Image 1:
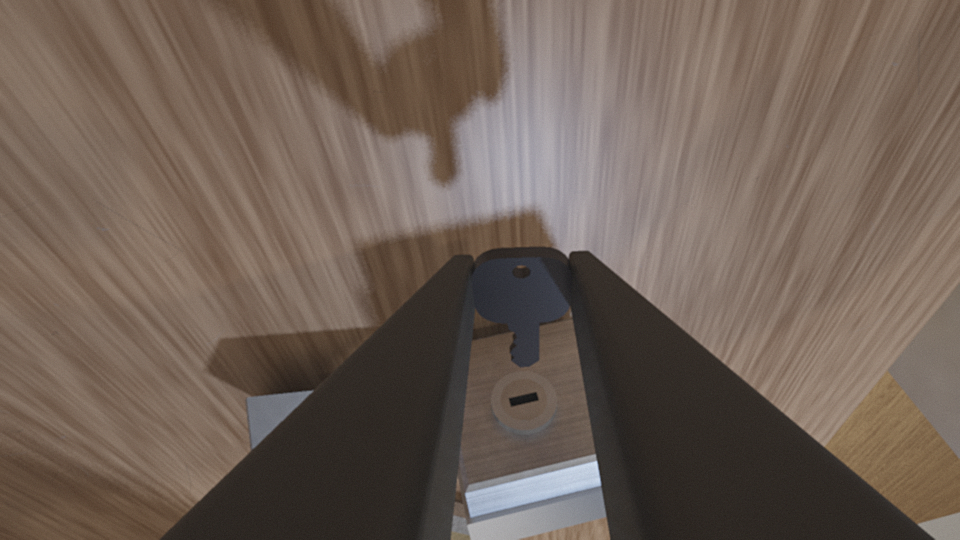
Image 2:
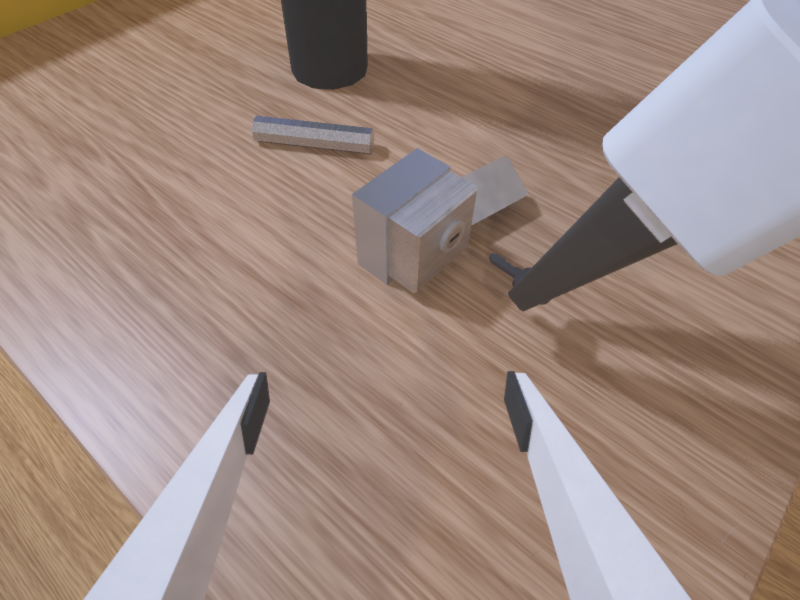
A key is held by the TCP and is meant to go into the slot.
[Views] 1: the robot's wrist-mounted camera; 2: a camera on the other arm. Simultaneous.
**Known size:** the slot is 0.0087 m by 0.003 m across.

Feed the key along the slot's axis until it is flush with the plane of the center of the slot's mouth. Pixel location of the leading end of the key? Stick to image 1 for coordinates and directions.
(525, 409)
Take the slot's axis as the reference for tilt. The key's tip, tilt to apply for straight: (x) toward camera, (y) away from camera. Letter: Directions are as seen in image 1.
y
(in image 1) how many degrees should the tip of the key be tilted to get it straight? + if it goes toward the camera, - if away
-2°
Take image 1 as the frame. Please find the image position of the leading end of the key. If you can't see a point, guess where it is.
(524, 363)
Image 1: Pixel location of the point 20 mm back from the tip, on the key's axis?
(522, 315)
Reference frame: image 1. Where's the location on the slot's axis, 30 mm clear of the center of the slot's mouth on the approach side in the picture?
(522, 341)
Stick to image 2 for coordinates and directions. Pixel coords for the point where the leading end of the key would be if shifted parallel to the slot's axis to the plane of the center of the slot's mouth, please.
(455, 233)
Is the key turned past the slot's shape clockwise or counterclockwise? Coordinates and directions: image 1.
clockwise
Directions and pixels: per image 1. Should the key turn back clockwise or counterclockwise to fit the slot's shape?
counterclockwise
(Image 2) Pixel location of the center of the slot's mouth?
(454, 237)
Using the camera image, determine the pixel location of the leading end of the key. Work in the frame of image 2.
(490, 255)
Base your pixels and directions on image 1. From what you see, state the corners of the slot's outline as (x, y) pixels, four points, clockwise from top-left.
(508, 398), (536, 391), (539, 400), (510, 407)
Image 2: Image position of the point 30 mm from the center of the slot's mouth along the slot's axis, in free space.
(496, 264)
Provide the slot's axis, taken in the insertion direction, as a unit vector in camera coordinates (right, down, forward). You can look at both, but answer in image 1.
[0.07, 0.67, 0.74]
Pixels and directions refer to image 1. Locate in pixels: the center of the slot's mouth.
(523, 399)
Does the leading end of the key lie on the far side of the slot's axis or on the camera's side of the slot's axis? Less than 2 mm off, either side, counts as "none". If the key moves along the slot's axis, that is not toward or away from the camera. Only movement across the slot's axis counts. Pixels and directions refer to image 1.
Camera's side
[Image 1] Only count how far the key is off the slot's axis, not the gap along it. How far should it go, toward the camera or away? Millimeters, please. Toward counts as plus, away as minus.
-3 mm
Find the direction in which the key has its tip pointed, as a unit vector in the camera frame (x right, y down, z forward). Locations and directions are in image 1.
[0.07, 0.69, 0.72]
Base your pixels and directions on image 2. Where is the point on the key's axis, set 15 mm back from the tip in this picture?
(512, 270)
